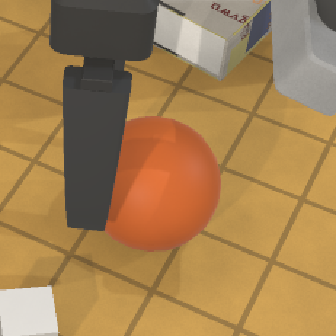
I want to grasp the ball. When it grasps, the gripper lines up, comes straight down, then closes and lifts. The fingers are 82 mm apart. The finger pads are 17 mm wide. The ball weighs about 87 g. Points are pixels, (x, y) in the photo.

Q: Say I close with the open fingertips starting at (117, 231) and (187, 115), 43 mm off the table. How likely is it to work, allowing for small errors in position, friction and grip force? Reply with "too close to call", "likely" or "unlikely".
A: too close to call
